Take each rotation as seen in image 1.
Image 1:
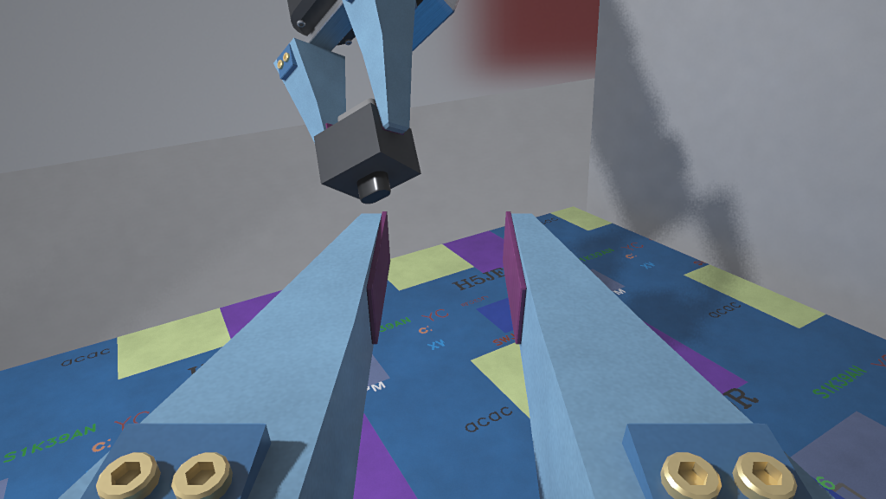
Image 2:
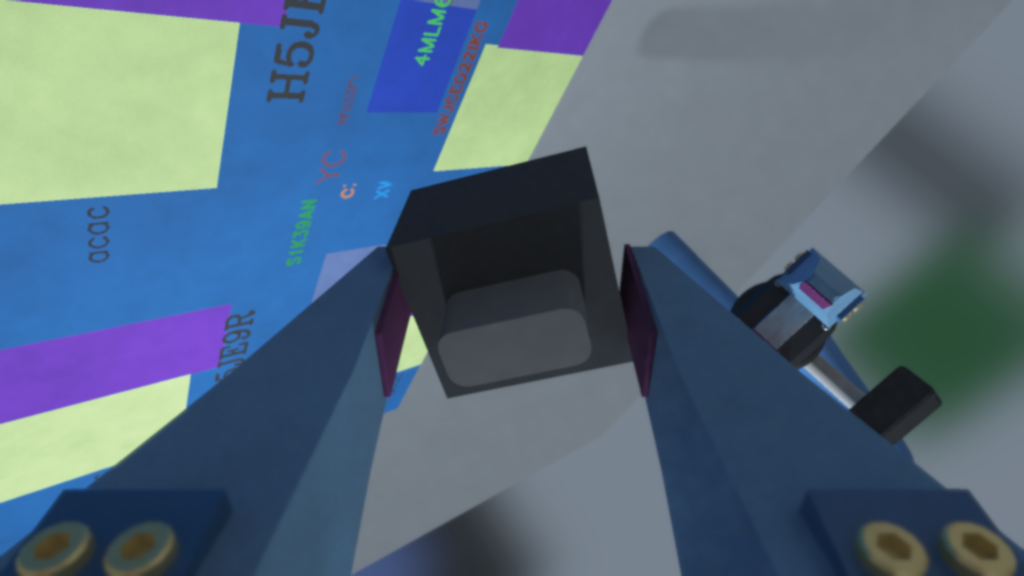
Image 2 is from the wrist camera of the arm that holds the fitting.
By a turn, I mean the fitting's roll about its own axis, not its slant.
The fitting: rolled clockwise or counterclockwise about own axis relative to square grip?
Clockwise
